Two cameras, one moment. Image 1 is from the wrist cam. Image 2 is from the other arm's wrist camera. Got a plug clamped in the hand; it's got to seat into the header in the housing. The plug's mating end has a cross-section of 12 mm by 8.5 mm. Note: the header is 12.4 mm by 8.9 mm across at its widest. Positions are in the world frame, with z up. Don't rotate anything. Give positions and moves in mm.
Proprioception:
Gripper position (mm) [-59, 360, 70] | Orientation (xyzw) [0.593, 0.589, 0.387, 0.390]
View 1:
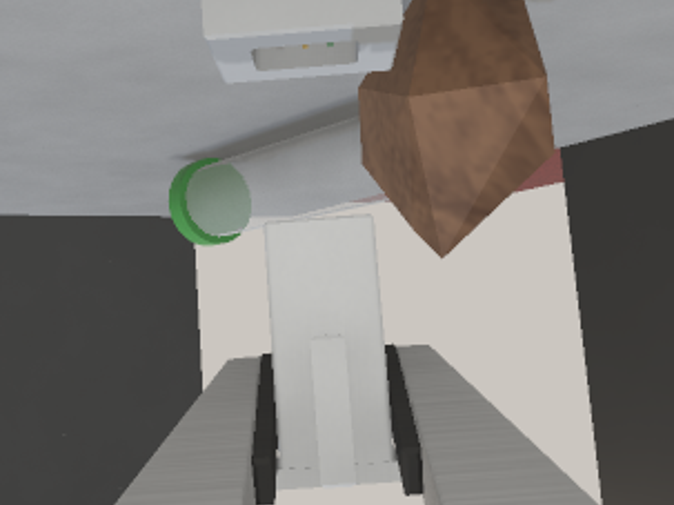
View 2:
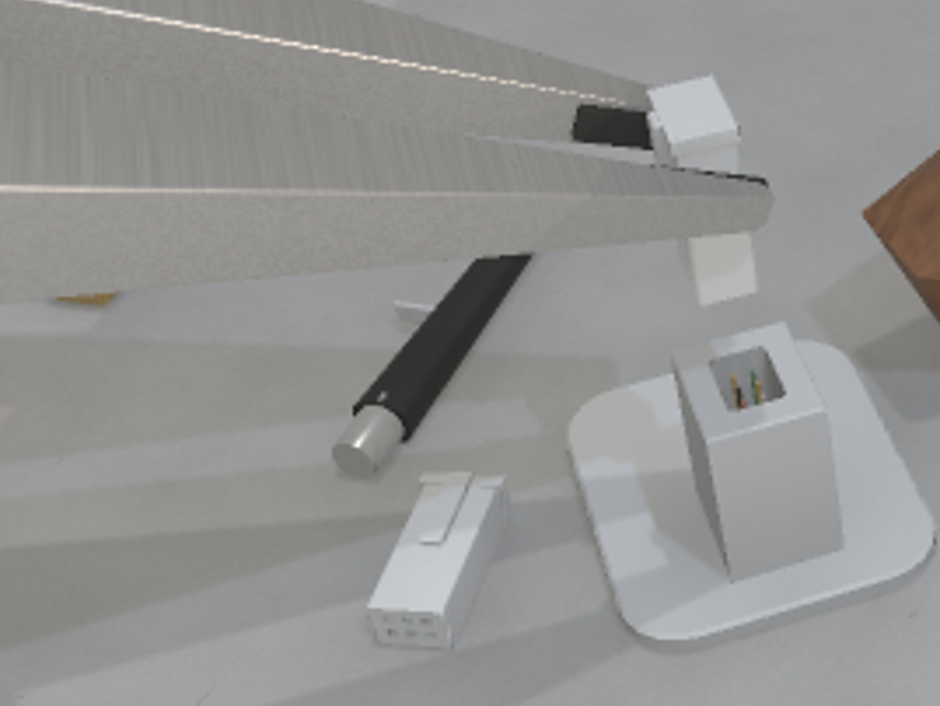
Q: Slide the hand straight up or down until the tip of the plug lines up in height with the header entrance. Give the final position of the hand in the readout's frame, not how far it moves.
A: [-59, 360, 50]
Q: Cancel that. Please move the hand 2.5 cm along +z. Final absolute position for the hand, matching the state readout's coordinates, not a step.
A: [-59, 360, 95]
